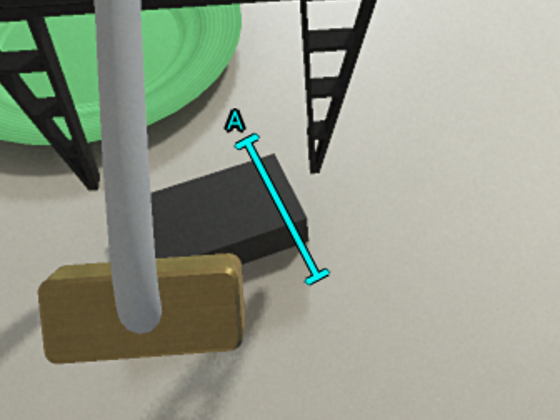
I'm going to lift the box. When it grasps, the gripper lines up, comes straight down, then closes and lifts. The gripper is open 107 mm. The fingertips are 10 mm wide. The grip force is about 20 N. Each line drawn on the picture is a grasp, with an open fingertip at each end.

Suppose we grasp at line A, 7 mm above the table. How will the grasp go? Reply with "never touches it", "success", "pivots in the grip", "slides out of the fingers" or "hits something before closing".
success
